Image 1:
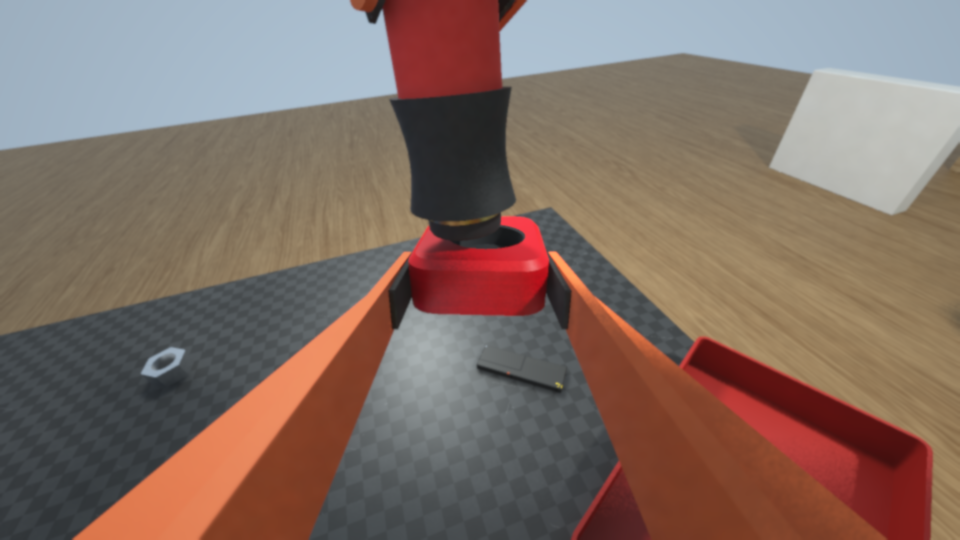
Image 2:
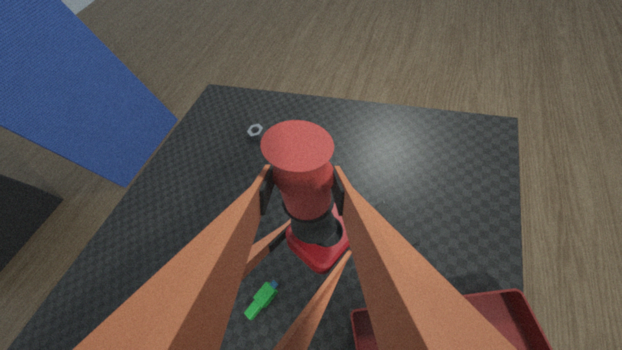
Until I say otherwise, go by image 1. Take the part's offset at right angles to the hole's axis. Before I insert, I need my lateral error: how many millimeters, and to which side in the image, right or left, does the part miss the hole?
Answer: 7 mm, left

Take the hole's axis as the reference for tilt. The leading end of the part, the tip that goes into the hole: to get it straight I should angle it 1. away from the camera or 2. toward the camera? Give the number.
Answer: 2

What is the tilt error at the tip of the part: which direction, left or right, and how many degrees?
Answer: Right, 5°

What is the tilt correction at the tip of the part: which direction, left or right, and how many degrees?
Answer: Left, 5°

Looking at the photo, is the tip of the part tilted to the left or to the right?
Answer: To the right.

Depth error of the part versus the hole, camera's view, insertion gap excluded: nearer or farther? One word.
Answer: nearer
